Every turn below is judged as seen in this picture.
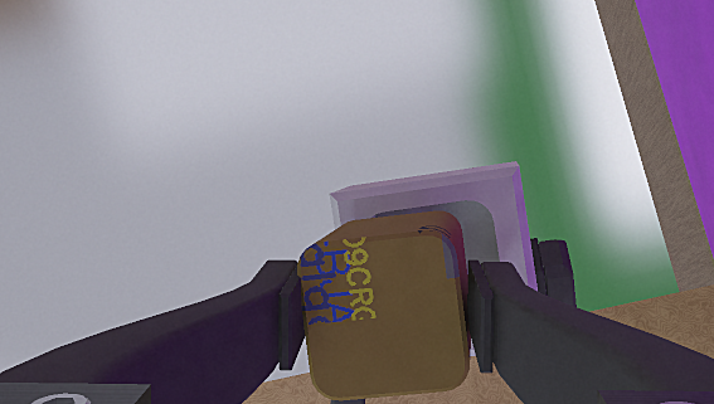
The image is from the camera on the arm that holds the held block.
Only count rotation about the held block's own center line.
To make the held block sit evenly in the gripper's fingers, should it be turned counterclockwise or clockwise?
clockwise
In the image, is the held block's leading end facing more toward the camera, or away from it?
away
